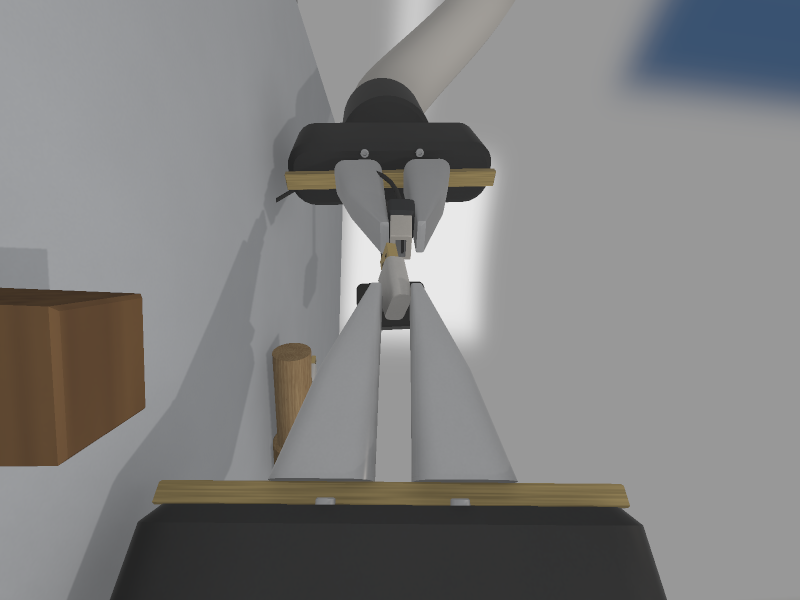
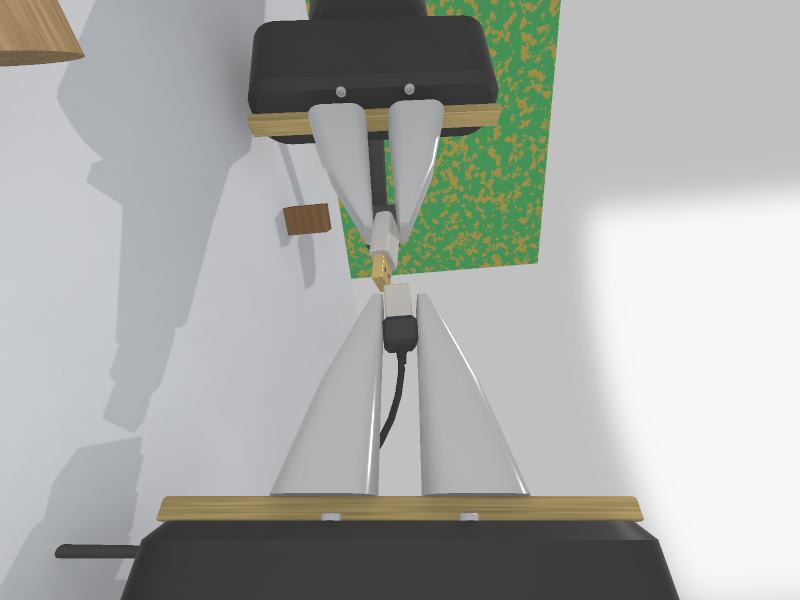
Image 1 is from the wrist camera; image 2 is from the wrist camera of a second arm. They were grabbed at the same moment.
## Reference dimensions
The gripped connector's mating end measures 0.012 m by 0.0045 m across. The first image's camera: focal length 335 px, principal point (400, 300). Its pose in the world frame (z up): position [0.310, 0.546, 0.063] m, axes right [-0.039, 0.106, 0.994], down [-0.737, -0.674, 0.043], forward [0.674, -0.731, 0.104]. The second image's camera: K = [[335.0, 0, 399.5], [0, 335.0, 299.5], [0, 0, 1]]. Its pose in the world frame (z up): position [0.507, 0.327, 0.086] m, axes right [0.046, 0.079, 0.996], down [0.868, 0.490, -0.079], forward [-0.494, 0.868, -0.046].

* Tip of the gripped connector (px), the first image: (387, 252)
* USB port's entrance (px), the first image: (400, 248)
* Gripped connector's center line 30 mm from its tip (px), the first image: (396, 300)
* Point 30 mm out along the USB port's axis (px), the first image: (400, 302)
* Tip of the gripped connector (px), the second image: (380, 284)
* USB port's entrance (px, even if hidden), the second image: (396, 291)
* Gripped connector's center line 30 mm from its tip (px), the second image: (386, 229)
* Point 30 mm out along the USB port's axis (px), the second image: (390, 227)
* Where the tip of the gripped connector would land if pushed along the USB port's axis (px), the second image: (381, 293)
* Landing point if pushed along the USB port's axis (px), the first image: (387, 246)
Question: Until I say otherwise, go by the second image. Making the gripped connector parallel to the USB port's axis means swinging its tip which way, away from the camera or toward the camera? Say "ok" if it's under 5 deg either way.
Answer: Away
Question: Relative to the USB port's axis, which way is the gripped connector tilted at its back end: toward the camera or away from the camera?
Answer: Away
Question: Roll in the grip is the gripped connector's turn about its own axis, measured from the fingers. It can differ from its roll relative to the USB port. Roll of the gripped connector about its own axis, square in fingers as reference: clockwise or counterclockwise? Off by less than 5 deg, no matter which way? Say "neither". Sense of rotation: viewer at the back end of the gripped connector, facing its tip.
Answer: Clockwise
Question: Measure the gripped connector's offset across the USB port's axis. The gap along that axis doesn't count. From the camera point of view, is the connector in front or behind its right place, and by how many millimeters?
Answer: Behind, 1.4 mm
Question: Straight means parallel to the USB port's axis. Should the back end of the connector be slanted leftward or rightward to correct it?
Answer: It should be slanted leftward.
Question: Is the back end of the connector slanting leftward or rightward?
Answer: It slants rightward.
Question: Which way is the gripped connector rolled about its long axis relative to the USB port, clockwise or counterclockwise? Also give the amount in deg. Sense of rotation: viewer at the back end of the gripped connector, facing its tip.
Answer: Clockwise, 17 deg
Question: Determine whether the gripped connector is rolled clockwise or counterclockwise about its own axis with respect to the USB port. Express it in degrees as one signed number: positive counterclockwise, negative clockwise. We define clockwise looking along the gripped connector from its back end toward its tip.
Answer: -17
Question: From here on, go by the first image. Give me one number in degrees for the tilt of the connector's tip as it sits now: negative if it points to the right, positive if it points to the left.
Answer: +9°
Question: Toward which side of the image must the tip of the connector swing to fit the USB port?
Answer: Right
